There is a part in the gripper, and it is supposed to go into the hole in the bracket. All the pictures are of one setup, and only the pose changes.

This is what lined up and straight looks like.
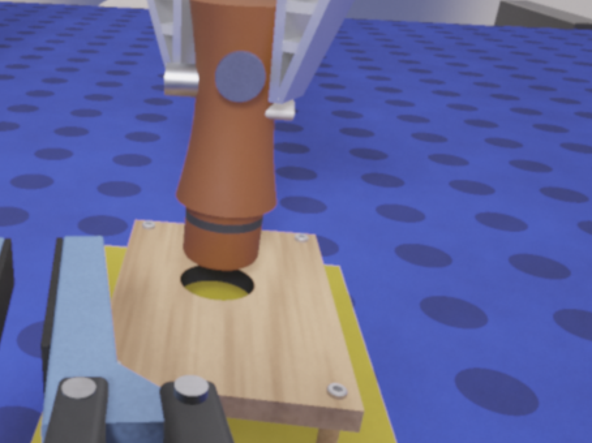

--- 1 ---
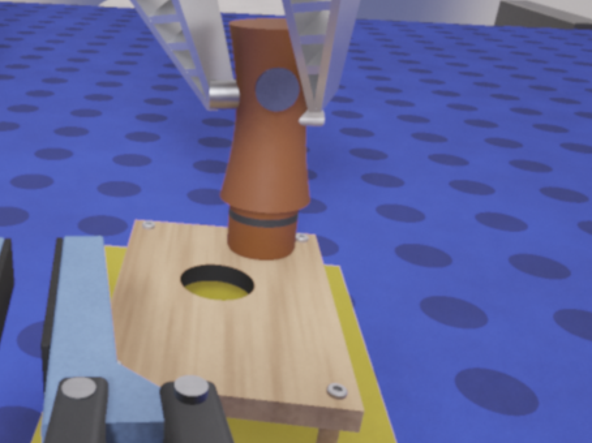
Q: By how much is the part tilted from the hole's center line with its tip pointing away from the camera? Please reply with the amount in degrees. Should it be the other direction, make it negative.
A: -1.4
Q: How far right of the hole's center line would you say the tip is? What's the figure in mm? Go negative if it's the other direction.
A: 12.5
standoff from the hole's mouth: 0.7 mm

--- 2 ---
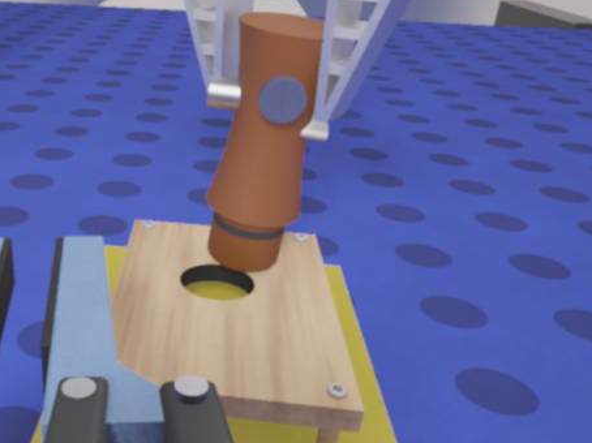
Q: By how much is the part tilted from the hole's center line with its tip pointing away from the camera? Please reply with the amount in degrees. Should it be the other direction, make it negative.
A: 3.5
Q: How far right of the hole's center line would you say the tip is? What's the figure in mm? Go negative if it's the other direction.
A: 6.7
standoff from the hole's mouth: 3.5 mm

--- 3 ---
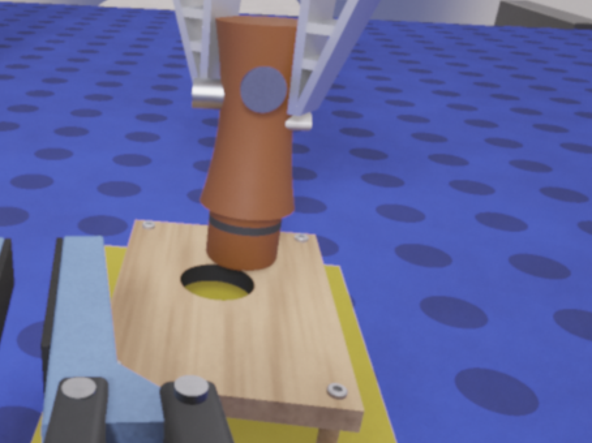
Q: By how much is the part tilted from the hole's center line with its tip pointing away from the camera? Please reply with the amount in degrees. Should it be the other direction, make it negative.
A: -2.6
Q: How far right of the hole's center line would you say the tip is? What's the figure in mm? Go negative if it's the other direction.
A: 6.5
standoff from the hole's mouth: 2.8 mm

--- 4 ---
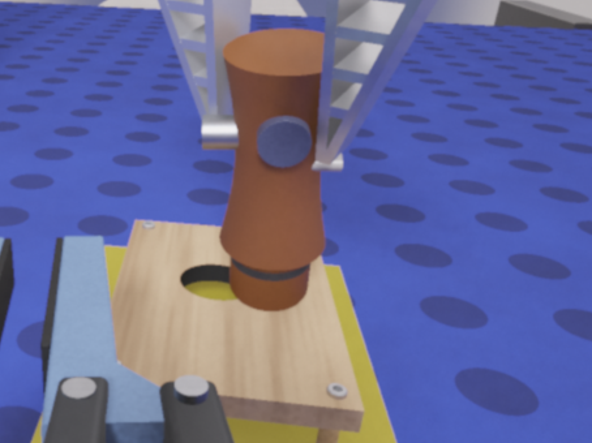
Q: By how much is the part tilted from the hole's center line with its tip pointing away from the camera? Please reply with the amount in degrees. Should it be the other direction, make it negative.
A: 11.7
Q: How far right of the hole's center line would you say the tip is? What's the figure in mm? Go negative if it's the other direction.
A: 15.4
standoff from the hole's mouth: 2.5 mm

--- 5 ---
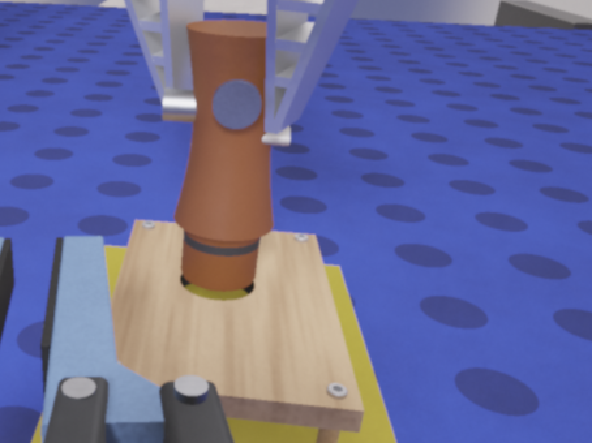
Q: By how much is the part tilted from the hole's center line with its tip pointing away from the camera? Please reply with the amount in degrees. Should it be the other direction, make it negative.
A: 0.0
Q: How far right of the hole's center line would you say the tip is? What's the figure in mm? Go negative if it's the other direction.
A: -0.1
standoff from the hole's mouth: 2.8 mm

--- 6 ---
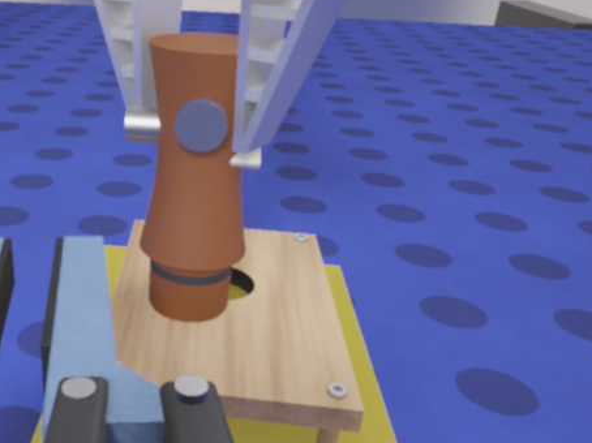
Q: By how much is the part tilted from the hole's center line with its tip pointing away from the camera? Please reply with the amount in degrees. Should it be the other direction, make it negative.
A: 0.0
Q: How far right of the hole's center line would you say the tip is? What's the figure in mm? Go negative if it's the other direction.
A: -8.2
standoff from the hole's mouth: 1.2 mm

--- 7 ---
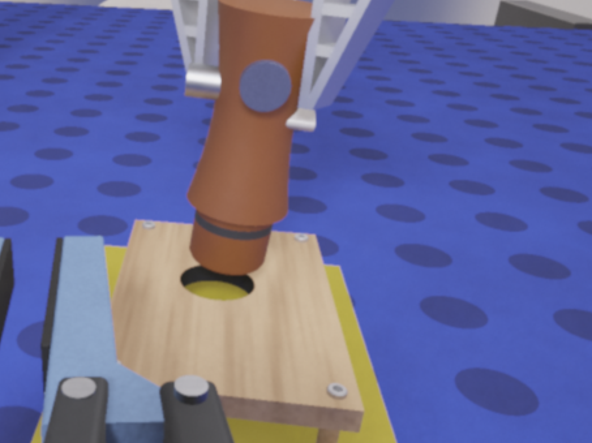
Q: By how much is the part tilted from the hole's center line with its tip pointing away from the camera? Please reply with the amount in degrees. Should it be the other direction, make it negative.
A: 2.8
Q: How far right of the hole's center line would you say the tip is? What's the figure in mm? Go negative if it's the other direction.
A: 1.9
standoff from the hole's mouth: 9.6 mm
